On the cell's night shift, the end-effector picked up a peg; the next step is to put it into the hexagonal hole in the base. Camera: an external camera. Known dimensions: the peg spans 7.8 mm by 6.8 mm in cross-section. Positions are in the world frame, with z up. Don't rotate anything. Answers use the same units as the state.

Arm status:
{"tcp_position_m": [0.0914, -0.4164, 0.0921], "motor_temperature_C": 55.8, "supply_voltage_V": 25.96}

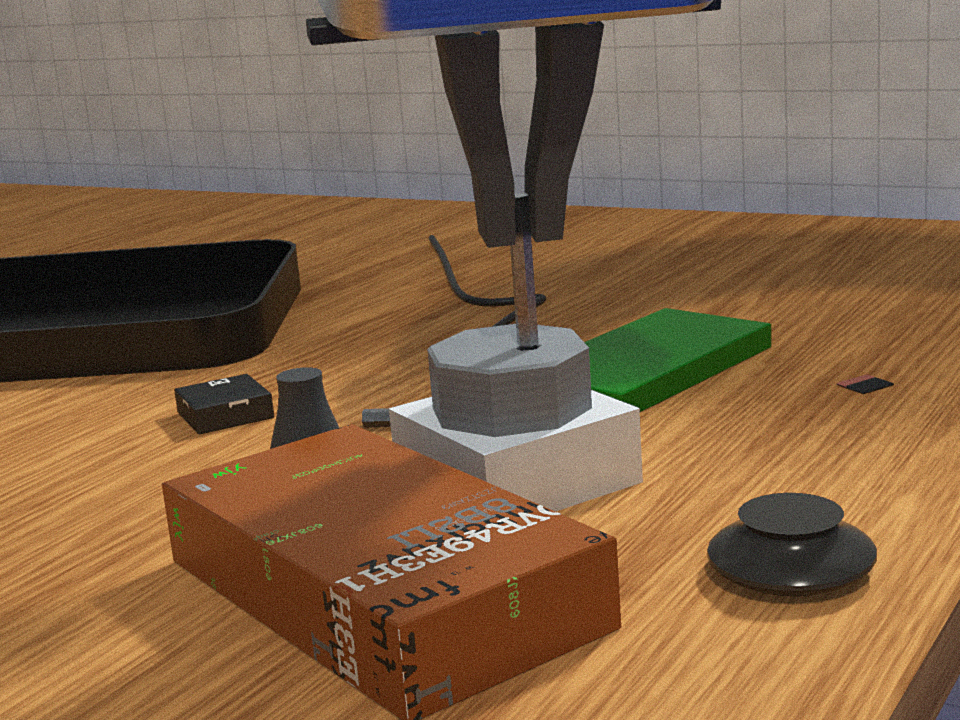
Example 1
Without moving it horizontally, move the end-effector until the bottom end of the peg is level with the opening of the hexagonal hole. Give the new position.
[0.0914, -0.4164, 0.0909]
